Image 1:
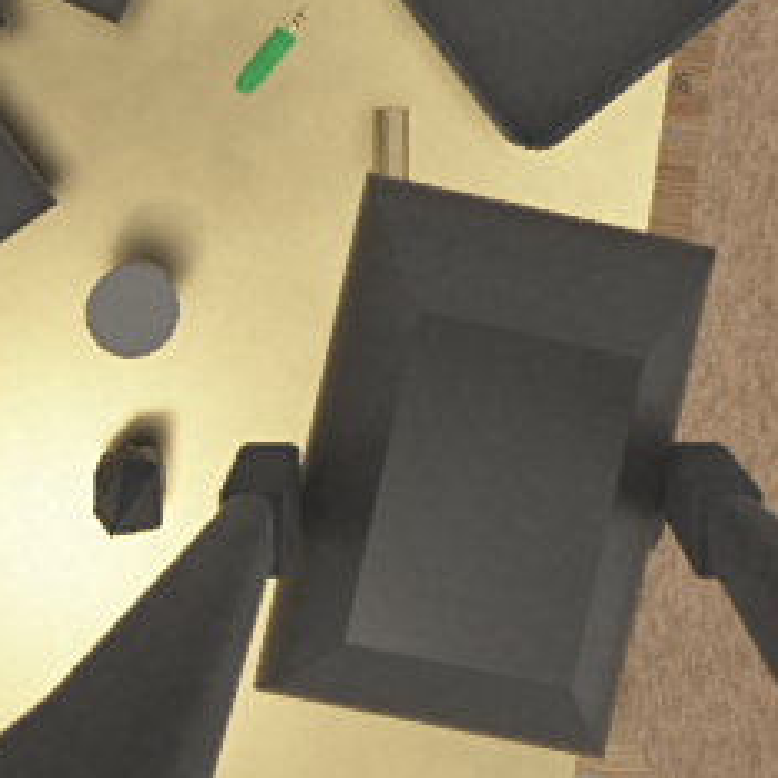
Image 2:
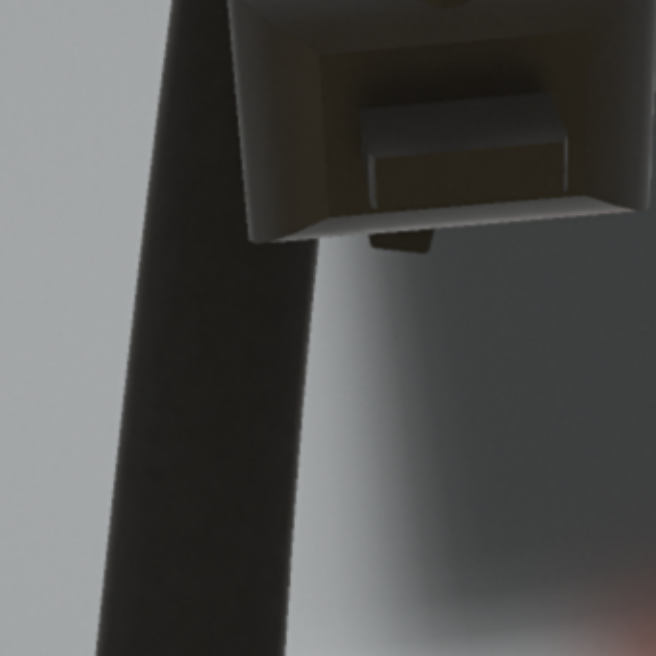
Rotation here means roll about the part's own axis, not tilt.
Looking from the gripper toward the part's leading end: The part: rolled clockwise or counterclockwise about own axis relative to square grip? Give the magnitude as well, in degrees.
clockwise, 12.5 degrees

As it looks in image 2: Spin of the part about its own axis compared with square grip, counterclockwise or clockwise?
counterclockwise

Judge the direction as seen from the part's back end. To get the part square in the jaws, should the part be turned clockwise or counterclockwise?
counterclockwise
